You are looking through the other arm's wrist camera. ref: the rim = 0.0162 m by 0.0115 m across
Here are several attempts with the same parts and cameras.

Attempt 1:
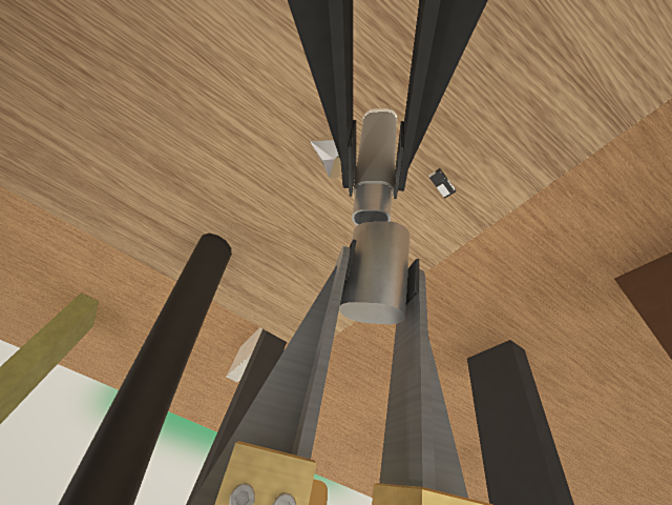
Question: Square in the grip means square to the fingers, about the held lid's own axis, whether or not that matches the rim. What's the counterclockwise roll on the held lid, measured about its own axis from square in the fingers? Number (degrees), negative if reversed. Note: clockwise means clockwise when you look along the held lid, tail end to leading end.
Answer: +30
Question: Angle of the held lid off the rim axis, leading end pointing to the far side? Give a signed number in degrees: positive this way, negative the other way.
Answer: 0
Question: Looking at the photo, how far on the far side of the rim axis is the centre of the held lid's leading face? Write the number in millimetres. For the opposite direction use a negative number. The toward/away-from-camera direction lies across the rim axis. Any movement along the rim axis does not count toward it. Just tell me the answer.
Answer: -0.7
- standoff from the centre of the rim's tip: 8.6 mm

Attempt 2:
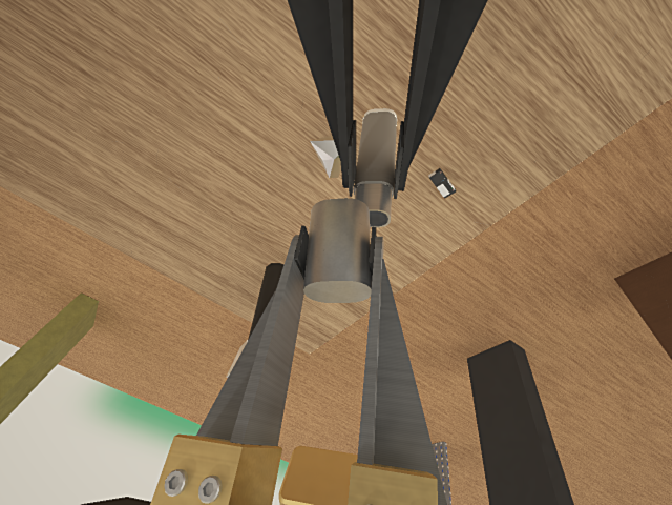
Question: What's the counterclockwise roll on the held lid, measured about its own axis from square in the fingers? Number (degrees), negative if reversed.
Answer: 0
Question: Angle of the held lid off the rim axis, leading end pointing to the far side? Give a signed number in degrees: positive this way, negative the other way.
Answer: -1
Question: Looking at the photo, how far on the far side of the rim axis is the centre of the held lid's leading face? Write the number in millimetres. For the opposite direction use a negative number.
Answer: -7.8
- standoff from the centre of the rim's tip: 5.4 mm

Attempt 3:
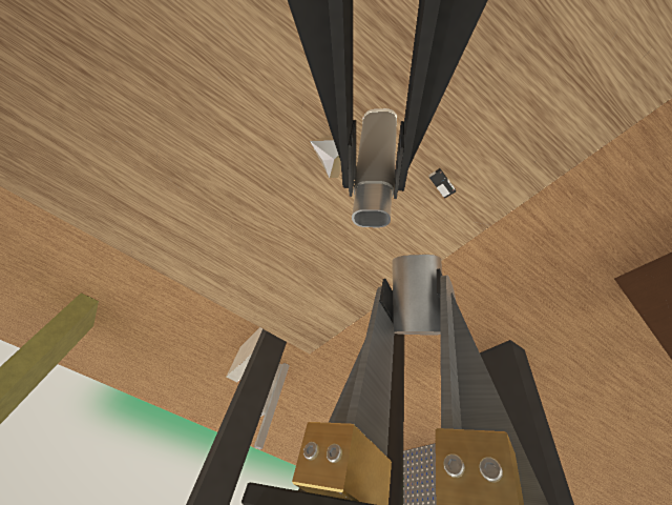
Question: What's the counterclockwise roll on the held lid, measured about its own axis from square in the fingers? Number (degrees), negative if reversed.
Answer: -16
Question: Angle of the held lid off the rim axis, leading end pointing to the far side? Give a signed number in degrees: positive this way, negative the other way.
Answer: -14
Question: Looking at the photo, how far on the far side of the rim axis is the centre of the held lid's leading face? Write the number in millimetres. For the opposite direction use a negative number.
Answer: +27.2
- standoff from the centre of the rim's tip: 2.4 mm

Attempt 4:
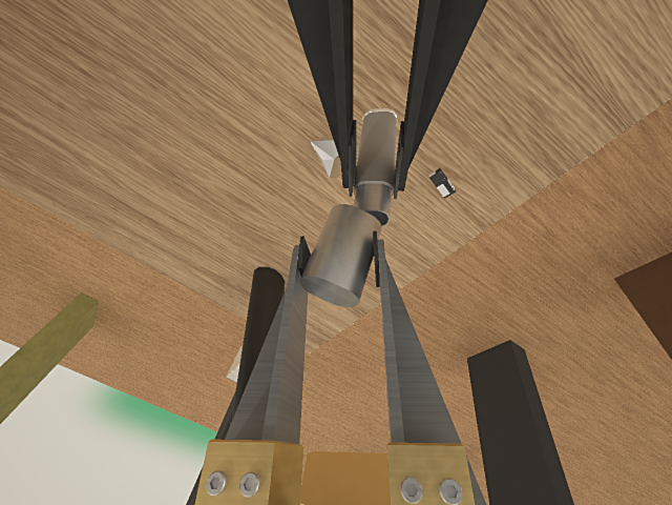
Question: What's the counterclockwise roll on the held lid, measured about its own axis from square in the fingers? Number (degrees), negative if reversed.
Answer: -29
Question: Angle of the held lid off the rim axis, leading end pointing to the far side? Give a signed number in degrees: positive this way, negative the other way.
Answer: -1
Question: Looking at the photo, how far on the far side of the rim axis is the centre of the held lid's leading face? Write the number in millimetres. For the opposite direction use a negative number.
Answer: -0.6
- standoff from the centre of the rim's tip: 2.7 mm

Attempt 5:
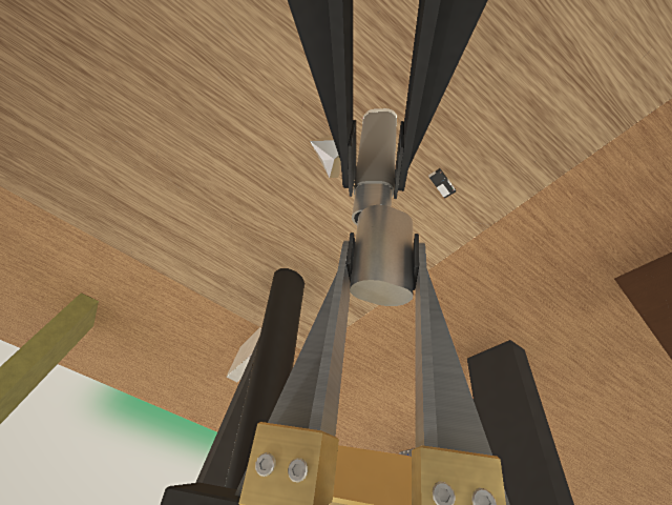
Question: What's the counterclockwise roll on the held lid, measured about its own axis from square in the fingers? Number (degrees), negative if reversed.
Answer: -29
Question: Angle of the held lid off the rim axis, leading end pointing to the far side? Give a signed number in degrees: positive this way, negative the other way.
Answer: 0
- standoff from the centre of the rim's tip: 0.3 mm

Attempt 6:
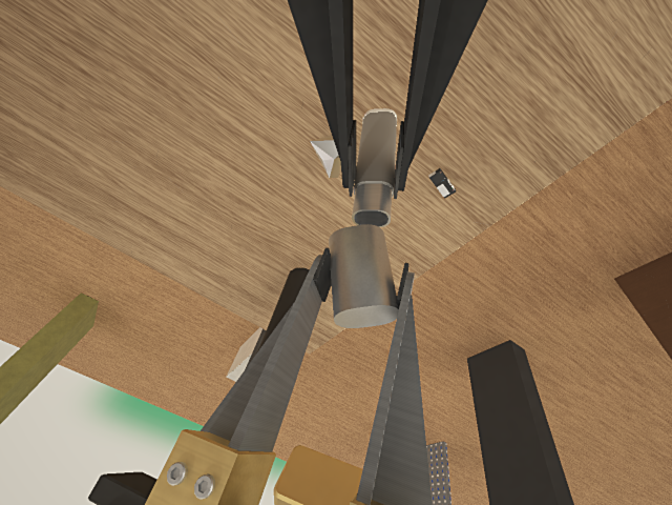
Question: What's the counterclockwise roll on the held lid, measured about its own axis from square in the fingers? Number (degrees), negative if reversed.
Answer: +3
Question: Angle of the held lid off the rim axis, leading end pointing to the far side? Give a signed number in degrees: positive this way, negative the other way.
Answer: +2
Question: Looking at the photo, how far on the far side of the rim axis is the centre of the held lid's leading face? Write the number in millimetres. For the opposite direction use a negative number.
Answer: +0.7
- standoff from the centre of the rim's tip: 10.5 mm

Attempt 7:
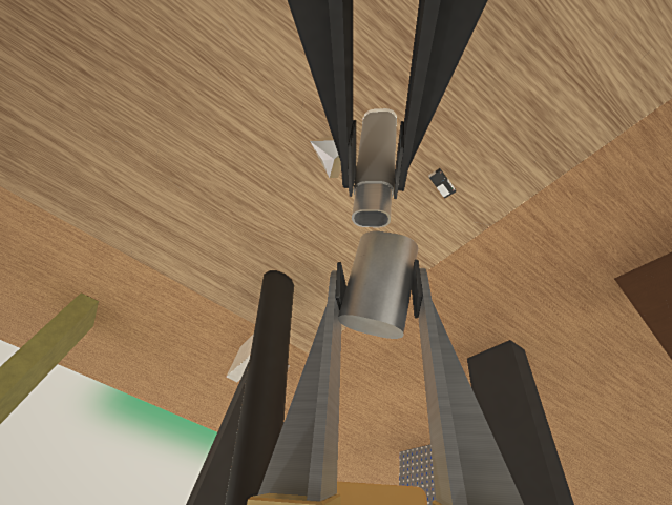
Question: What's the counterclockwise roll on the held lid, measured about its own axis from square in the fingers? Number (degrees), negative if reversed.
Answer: 0
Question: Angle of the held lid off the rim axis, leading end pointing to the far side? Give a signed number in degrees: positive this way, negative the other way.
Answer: -3
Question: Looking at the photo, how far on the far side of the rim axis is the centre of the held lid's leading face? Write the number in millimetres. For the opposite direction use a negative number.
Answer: -0.7
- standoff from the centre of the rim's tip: 13.1 mm

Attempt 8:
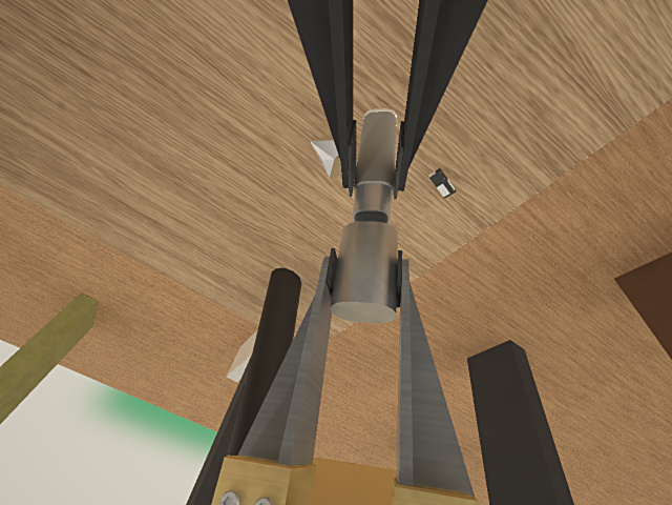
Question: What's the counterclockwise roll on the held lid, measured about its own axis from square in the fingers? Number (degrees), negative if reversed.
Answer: 0
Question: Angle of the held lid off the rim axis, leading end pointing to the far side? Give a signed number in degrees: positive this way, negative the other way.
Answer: 0
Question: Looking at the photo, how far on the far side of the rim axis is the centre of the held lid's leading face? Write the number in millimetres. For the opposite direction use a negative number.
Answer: 0.0
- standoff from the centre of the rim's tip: 8.3 mm
